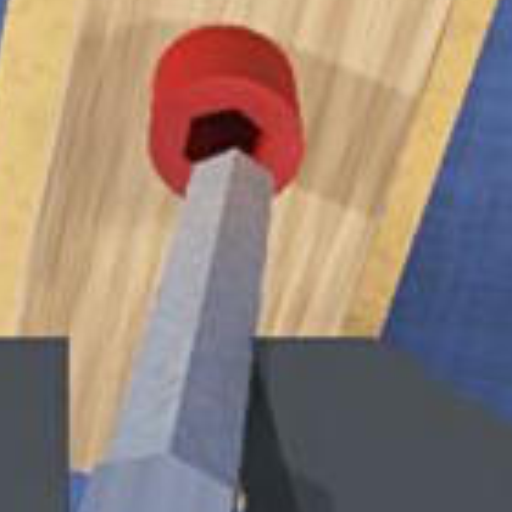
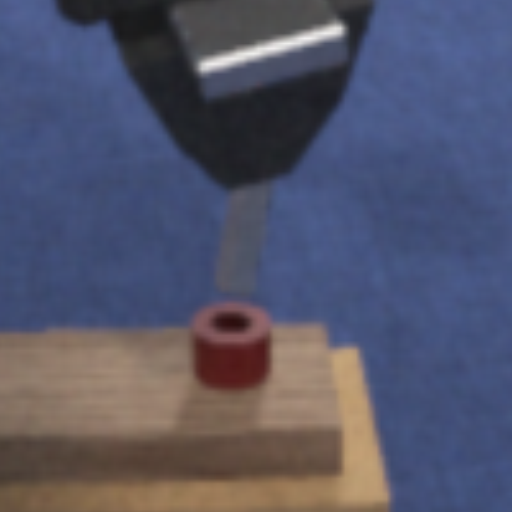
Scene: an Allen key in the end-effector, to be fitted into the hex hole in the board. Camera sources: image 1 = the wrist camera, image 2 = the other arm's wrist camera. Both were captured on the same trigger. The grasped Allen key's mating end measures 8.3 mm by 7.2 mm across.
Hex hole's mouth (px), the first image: (225, 145)
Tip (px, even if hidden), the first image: (233, 190)
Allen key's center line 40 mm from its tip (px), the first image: (174, 475)
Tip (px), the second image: (234, 289)
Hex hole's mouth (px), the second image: (231, 323)
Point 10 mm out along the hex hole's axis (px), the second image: (231, 278)
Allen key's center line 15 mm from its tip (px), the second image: (247, 215)
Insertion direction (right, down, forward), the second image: [0.03, 0.93, 0.37]
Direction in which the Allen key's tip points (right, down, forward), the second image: [-0.15, 0.96, 0.22]
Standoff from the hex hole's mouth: 8 mm
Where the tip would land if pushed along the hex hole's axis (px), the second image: (234, 324)
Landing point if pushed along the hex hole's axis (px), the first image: (231, 142)

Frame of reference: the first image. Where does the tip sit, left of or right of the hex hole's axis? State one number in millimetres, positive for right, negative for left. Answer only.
1

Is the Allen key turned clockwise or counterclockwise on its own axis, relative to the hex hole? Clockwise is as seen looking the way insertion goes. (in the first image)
Counterclockwise

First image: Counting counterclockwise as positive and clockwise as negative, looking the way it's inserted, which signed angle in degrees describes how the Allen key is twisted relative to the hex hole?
10.2°

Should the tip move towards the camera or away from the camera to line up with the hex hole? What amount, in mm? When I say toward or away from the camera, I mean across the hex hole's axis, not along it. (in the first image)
0 mm

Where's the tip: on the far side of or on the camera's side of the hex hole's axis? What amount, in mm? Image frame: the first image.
0 mm

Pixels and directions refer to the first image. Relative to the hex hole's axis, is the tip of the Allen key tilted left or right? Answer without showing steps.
Right

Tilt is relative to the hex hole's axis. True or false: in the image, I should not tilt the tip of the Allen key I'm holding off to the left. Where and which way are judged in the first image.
False

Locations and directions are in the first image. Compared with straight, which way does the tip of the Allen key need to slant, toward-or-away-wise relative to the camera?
Toward the camera

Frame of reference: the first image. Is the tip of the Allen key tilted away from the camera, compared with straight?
Yes

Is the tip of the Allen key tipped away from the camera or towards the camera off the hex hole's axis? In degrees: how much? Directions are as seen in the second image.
Towards, 9.2°

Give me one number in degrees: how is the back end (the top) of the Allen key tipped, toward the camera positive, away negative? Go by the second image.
-9.2°
